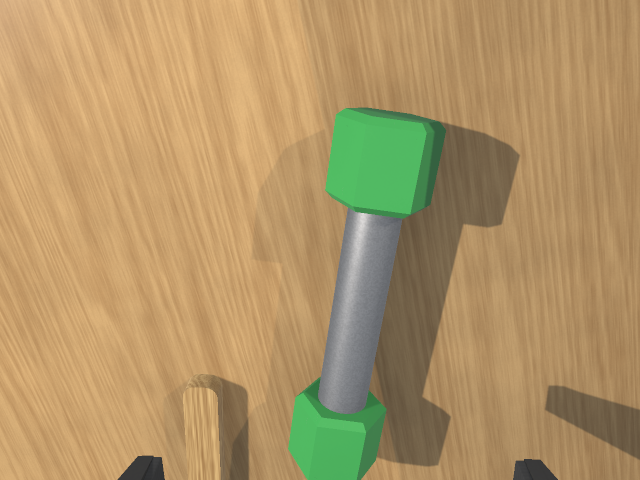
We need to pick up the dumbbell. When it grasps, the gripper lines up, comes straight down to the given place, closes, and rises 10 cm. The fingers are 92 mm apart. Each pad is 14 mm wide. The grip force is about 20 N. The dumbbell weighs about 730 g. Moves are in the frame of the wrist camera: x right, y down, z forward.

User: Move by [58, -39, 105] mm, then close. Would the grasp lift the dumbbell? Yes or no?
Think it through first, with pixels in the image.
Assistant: Open fingertips: [354, 291] and [554, 291]
Their height above the table: 15 mm
Way in: a finger hits the dumbbell at [354, 320].
Answer: No
